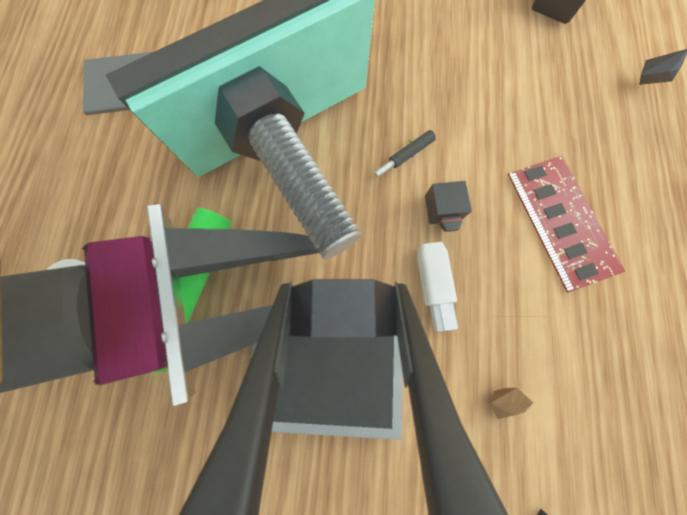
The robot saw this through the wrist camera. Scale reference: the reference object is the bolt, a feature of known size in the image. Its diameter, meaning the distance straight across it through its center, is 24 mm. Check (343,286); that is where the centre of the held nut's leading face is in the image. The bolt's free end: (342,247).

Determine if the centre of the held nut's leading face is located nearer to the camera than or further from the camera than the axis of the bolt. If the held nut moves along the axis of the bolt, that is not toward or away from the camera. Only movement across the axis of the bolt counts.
Nearer
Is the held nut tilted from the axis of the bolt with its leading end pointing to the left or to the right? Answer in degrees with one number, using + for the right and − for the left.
31.6
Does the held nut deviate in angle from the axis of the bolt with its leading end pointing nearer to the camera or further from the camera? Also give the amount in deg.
5.4 deg further
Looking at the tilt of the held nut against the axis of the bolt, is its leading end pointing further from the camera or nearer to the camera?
Further
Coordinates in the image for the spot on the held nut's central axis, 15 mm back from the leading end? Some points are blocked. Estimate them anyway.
(343,322)
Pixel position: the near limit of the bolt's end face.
(340,242)
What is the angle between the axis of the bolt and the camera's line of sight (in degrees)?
78.3
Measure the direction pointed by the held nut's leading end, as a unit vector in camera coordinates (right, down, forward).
[0.00, -0.97, 0.23]
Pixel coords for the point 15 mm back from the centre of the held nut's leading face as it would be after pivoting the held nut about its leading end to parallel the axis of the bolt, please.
(362,316)
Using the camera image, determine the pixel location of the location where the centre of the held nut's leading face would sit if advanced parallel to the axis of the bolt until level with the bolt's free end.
(321,251)
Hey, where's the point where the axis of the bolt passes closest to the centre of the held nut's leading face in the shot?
(362,277)
